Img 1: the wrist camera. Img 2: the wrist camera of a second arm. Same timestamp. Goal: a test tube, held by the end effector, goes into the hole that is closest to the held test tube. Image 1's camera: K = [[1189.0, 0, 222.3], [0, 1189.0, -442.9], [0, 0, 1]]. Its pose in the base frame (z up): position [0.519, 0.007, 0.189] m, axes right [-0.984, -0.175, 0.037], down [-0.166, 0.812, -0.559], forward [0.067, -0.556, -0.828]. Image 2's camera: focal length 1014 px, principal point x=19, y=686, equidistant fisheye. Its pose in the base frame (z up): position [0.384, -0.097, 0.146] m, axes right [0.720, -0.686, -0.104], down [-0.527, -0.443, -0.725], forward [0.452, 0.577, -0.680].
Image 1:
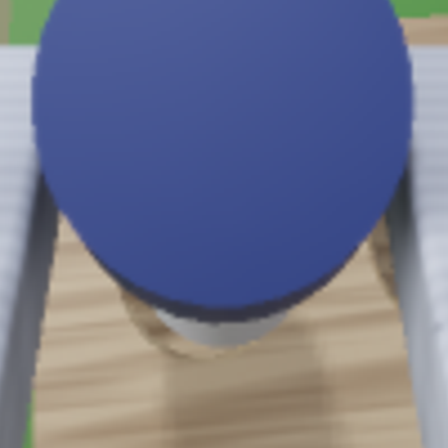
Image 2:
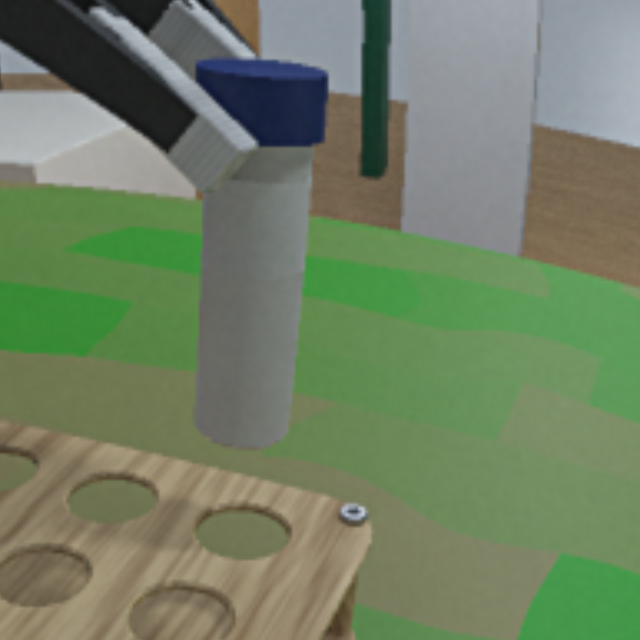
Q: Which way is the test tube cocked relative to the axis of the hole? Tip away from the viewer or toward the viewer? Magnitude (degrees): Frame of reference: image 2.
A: Toward, 1°
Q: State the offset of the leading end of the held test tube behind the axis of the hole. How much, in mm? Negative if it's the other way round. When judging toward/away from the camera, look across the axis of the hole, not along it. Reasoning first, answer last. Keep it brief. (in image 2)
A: Tip at x=240, y=428, hole at x=241, y=529
Gap along the axis ≈ 22.9 mm
Pushed straight in, it lands at x=238, y=533
Its miss has a component of 3.5 px toward the viewer
Scale that way ≈ 2.96 px/mm
Offset = 3.5 / 2.96 = 1.2 mm
Answer: -1.2
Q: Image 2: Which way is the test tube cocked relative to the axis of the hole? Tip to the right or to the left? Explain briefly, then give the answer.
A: Tip at x=240, y=428
50 mm back along its center line: x=258, y=156
If it were straight, that would be at x=240, y=156
The difference has a component of 18.0 px to the right
At about 6.35 px/mm, that's 18.0 / 6.35 = 2.8 mm
Its top leans asin(2.8 / 50) = 3° that way, so its tip points to the left
Answer: Left
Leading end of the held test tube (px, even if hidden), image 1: x=222, y=243
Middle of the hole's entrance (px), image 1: x=203, y=258
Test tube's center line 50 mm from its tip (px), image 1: x=222, y=137
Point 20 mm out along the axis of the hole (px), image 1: x=208, y=244
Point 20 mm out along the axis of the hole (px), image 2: x=244, y=439
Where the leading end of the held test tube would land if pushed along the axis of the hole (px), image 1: x=215, y=259
